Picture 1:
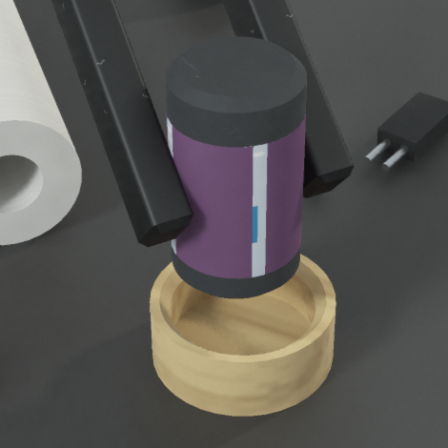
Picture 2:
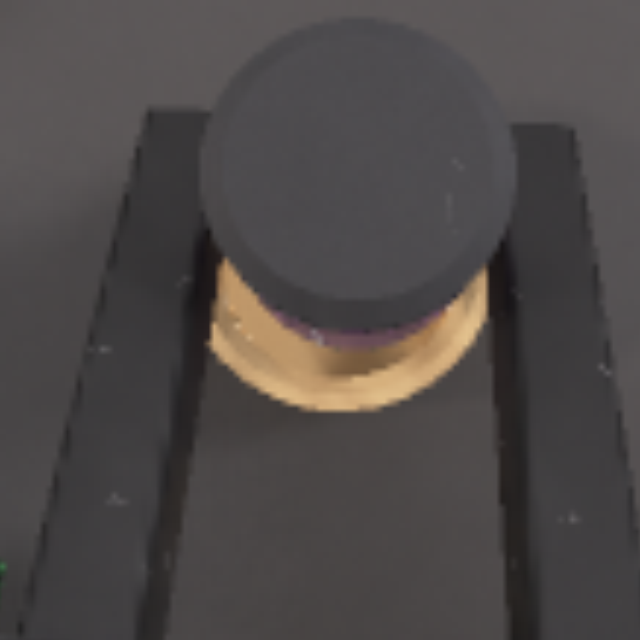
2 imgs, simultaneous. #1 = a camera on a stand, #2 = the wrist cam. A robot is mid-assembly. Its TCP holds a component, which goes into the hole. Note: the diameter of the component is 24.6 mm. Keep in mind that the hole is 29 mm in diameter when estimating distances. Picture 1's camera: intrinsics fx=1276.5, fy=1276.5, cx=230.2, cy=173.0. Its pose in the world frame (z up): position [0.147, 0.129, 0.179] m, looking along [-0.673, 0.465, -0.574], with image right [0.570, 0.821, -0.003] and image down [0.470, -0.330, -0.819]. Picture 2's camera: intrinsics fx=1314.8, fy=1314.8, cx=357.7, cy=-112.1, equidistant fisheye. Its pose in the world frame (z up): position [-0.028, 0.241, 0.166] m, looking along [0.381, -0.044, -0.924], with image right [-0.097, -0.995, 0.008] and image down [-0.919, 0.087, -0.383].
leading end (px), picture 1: [236, 264]
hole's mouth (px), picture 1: [242, 297]
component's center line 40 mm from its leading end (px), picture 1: [236, 85]
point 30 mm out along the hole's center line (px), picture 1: [243, 173]
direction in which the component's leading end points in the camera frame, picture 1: [0.00, 0.82, 0.57]
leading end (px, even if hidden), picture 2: [355, 238]
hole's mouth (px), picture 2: [339, 253]
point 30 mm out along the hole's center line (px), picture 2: [337, 216]
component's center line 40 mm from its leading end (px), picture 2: [357, 174]
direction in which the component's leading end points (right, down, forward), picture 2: [-0.01, 0.38, 0.92]
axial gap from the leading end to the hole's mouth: 9.7 mm
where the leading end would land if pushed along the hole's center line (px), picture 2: [355, 249]
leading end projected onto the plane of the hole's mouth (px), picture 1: [236, 302]
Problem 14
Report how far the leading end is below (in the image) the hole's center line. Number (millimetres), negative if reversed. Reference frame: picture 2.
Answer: -0.5
